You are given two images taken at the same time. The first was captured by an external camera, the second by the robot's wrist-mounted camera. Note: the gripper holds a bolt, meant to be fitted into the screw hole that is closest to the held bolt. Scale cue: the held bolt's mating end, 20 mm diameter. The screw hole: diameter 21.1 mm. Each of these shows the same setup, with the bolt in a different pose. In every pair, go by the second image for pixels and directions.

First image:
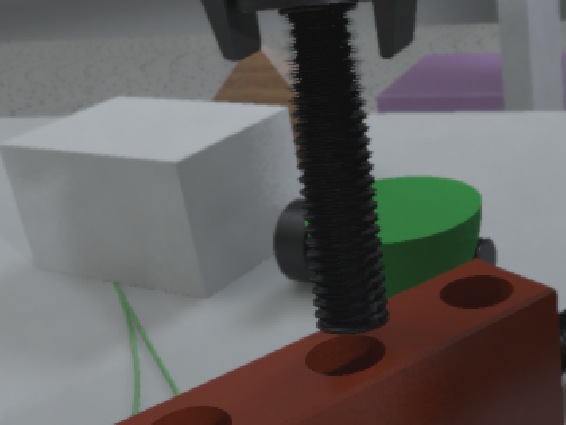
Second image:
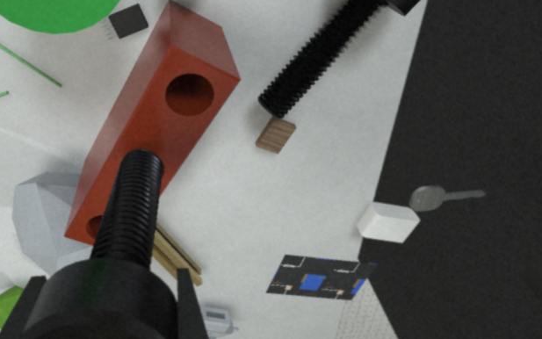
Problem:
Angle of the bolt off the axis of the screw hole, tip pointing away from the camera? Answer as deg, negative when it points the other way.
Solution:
10

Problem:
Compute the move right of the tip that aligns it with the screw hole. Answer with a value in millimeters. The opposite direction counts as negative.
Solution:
1

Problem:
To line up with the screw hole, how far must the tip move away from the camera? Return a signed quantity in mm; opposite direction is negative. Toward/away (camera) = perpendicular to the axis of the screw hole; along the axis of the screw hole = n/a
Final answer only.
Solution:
6

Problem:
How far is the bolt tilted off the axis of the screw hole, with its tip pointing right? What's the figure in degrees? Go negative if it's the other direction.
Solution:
4

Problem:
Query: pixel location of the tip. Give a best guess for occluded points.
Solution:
[141, 166]

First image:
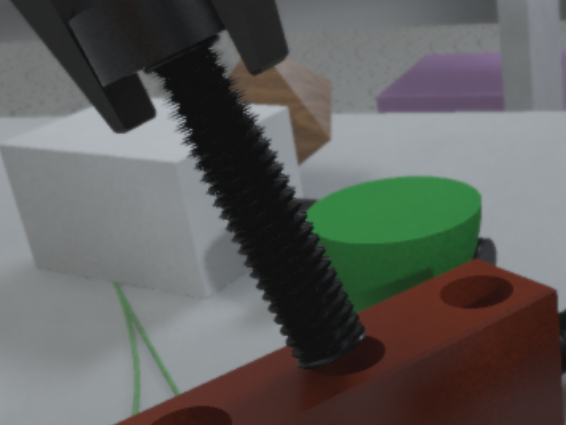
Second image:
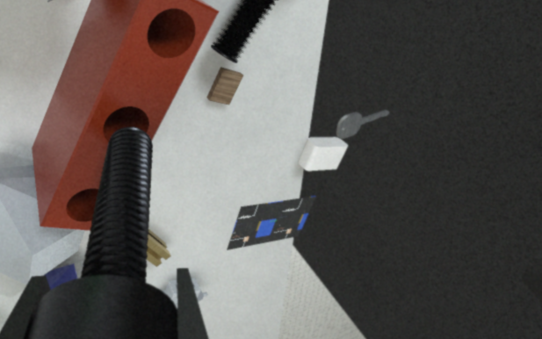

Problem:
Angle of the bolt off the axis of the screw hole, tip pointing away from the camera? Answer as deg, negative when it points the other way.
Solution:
6

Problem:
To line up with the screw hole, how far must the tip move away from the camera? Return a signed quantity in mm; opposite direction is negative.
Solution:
-6

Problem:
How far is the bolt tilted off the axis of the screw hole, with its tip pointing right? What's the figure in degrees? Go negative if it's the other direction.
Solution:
18

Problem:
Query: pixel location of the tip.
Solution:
[130, 144]

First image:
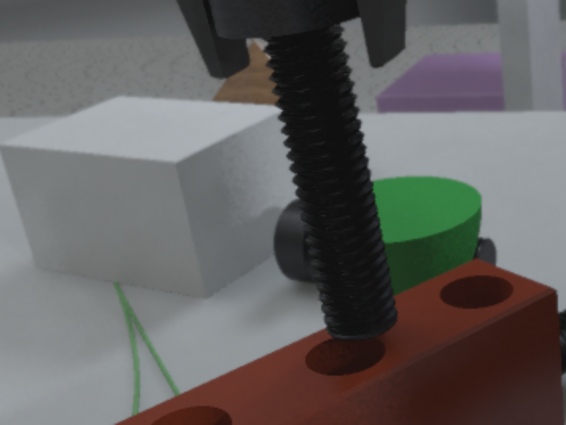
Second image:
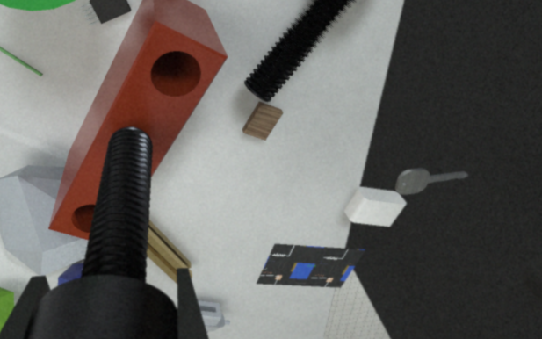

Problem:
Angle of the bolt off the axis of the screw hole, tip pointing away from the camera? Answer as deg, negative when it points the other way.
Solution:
-1

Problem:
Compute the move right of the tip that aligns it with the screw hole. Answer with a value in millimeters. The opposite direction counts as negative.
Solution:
0

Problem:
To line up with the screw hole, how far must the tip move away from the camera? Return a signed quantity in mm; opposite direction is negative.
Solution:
9

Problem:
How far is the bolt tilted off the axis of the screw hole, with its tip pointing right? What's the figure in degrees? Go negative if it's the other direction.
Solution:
3

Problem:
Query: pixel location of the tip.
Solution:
[130, 144]

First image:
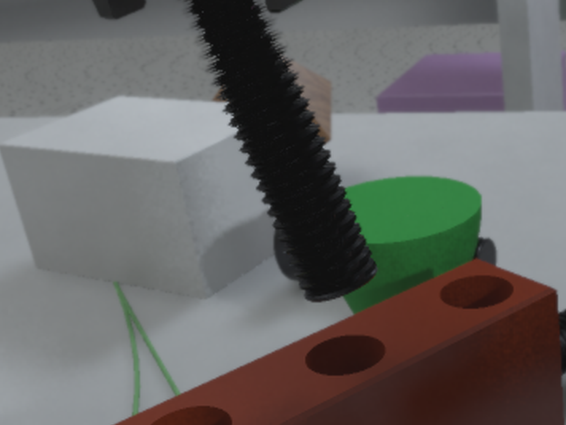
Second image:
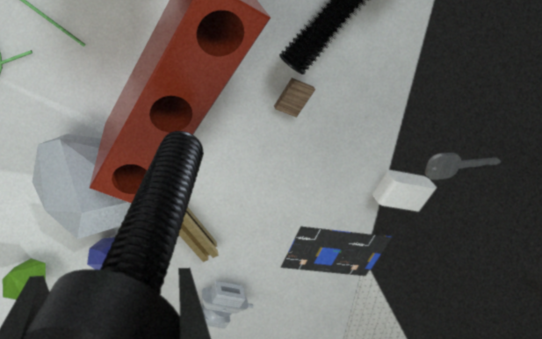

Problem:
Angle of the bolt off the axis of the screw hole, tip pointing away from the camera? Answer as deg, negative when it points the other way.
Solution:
1

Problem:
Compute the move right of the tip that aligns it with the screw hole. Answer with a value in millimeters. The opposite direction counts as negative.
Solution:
-5

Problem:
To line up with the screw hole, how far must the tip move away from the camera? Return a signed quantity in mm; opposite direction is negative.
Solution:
-4

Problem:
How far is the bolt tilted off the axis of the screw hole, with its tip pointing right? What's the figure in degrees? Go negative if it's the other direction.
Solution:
15

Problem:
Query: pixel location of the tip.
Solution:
[182, 148]

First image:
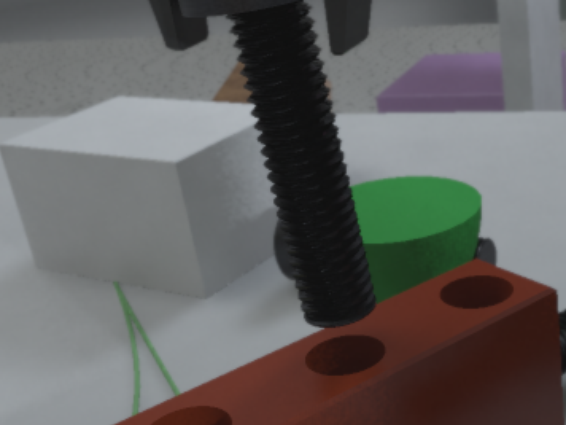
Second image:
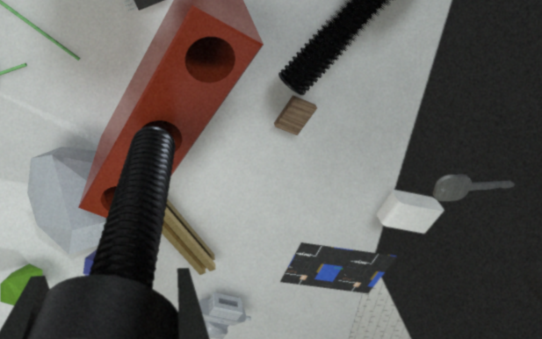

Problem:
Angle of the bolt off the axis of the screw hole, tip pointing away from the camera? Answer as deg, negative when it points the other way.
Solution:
-1

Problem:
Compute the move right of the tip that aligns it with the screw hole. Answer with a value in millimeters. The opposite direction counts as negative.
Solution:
3

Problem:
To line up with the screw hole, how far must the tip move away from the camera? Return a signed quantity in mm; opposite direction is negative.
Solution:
4

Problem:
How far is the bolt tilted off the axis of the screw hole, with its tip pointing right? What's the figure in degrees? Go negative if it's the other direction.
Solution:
4

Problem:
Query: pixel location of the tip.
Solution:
[153, 143]

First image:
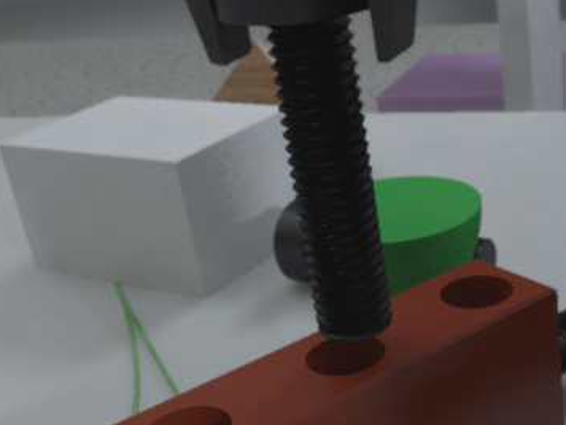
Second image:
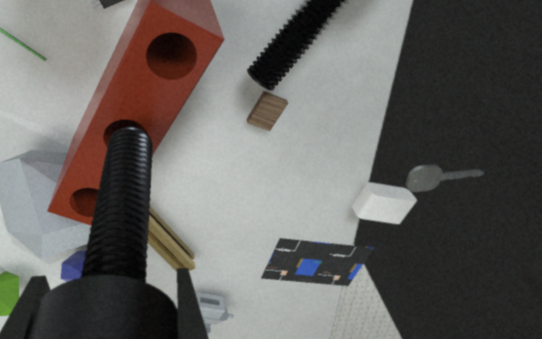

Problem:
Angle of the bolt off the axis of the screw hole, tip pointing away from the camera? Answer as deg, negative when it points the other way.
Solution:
0

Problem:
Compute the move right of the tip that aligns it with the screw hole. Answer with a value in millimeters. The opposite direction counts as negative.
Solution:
-2

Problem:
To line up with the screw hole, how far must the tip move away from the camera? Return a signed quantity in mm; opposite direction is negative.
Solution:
3

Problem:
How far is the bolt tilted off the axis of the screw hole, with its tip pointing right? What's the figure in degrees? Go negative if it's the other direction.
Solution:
0

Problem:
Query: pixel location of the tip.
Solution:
[130, 144]
